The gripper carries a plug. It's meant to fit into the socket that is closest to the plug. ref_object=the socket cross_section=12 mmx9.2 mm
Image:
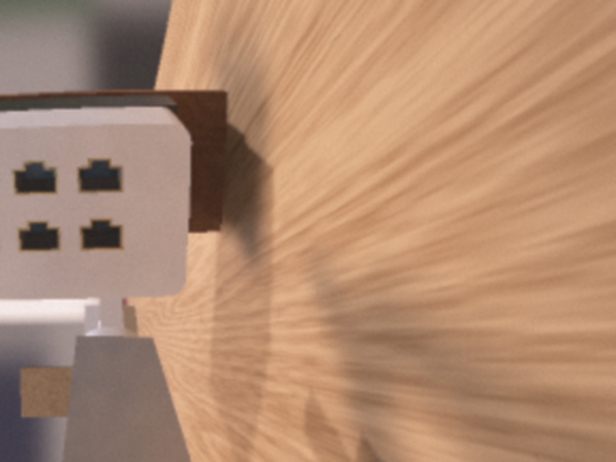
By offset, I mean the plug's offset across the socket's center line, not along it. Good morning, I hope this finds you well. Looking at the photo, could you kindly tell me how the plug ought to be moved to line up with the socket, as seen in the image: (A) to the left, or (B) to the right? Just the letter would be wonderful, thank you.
A
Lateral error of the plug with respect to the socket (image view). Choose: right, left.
Right
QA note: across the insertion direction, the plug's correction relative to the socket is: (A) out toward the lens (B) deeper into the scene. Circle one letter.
A
